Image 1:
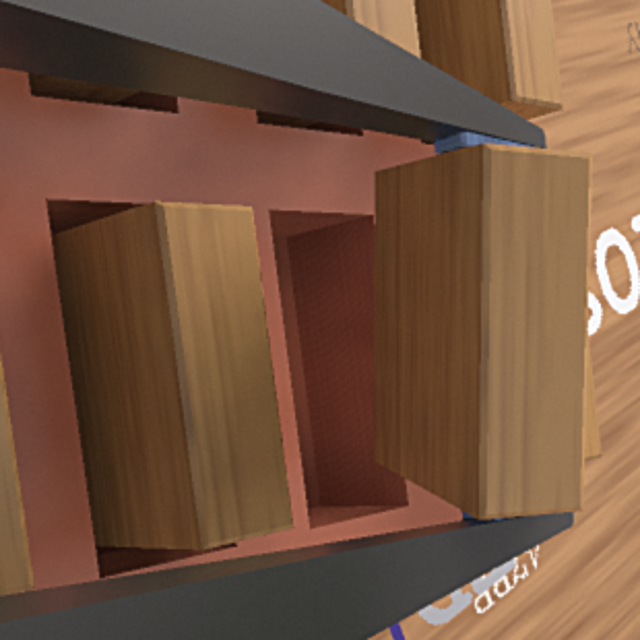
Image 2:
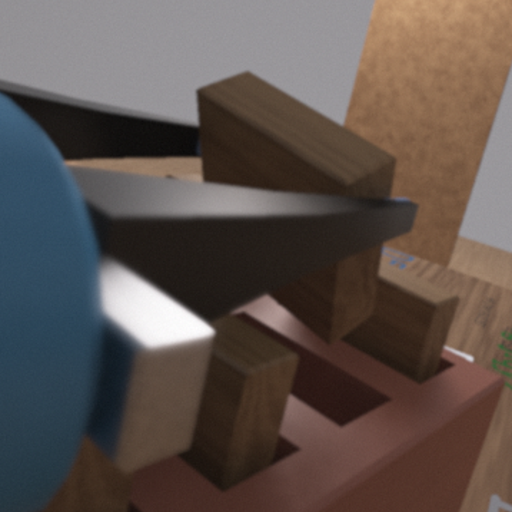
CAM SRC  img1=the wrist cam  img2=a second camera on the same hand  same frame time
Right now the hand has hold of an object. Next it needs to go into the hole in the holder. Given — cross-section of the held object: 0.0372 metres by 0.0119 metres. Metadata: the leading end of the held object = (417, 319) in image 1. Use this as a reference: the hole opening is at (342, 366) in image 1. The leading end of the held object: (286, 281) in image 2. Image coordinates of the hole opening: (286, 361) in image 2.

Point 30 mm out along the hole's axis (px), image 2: (320, 227)
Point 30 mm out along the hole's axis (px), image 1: (497, 346)
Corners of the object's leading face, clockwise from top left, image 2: (211, 248), (250, 227), (367, 316), (329, 344)
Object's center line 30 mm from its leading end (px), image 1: (506, 331)
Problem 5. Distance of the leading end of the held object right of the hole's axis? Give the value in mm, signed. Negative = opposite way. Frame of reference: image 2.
-3.9
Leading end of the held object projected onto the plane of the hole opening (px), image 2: (269, 351)
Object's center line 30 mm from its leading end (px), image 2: (290, 159)
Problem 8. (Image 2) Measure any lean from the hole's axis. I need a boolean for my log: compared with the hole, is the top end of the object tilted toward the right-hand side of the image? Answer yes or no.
no
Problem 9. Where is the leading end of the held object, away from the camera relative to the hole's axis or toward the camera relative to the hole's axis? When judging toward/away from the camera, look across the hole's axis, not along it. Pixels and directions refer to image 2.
Away
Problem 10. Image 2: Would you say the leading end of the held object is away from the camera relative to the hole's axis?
Yes
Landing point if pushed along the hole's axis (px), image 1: (338, 331)
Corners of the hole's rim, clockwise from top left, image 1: (268, 209), (373, 214), (408, 506), (309, 529)
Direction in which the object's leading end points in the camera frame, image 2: [-0.09, 0.76, 0.65]
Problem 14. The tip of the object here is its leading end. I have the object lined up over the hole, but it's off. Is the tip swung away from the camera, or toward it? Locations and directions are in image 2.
Away from the camera.
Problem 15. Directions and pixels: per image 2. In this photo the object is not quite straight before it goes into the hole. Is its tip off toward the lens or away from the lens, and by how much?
Away from the lens, 24.8°
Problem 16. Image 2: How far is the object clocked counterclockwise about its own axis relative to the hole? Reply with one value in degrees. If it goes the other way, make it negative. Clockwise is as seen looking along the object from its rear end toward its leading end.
-3.5
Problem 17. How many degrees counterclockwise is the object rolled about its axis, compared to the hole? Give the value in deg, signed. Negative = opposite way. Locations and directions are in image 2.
-3.5
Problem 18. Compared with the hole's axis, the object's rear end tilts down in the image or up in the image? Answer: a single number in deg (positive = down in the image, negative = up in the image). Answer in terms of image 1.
+6.0
